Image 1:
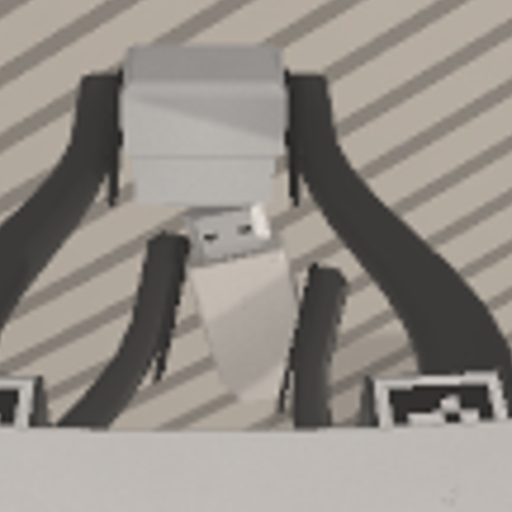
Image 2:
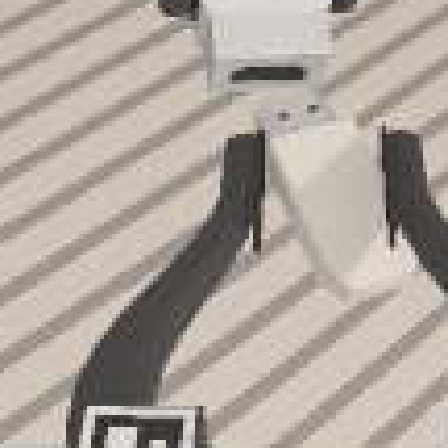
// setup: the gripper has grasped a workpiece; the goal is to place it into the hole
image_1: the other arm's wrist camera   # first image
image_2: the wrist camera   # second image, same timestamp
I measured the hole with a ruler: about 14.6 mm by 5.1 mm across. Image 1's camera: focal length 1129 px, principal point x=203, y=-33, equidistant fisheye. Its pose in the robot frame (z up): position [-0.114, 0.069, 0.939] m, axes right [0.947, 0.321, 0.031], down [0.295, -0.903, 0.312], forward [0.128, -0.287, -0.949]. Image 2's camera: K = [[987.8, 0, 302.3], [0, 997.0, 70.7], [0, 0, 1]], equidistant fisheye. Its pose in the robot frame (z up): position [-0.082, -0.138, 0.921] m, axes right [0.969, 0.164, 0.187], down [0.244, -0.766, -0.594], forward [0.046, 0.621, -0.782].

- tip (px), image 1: x=221, y=207
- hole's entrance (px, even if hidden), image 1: x=203, y=184
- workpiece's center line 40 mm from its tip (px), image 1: x=272, y=379
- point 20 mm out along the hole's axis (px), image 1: x=203, y=273
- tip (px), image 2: x=288, y=102
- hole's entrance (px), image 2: x=269, y=73
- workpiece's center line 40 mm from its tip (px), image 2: x=377, y=278
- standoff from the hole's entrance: 6 mm
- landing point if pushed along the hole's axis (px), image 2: x=284, y=76
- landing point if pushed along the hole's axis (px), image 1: x=221, y=180
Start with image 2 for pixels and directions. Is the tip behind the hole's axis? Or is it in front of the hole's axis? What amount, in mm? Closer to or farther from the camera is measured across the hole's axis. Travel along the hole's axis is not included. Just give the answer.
behind, 2 mm
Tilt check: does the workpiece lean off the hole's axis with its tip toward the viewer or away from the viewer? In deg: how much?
away, 4°
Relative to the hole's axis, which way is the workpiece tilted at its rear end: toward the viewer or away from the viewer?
toward
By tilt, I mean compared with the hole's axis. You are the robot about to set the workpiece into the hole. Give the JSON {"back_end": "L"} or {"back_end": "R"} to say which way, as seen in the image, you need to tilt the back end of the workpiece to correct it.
{"back_end": "L"}
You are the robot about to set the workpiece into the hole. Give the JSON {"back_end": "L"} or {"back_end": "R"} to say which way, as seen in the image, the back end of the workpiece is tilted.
{"back_end": "R"}
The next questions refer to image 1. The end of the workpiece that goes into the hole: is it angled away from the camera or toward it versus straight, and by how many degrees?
Away from the camera, 7°
